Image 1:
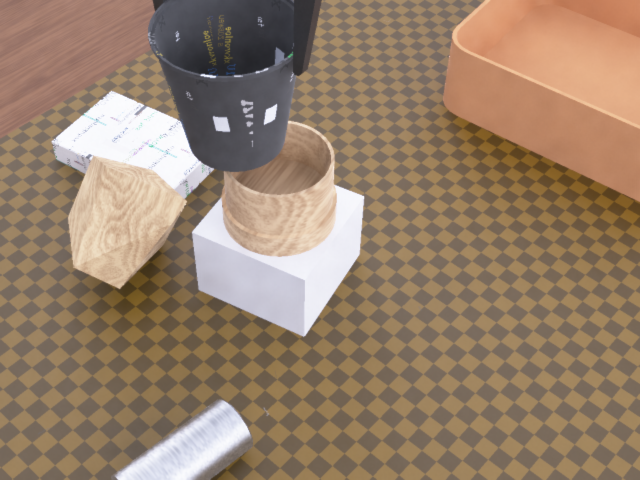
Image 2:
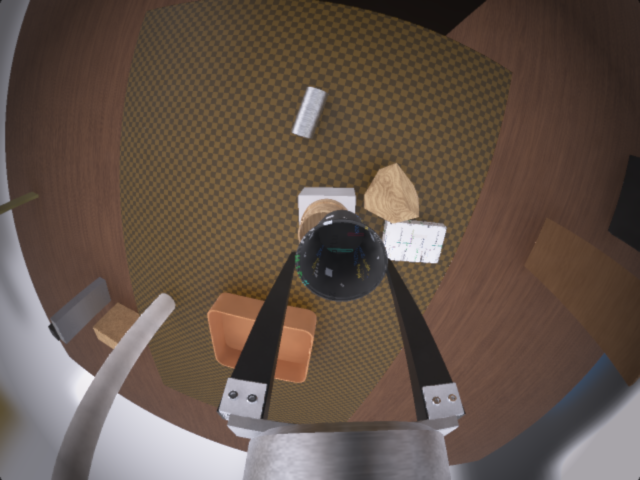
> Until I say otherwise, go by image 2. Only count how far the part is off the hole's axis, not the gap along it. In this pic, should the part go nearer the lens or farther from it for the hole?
Farther
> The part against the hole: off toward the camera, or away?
toward the camera
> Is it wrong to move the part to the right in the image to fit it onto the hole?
Yes
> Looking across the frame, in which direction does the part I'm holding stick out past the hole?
To the right.
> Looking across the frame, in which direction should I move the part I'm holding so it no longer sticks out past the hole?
To the left.
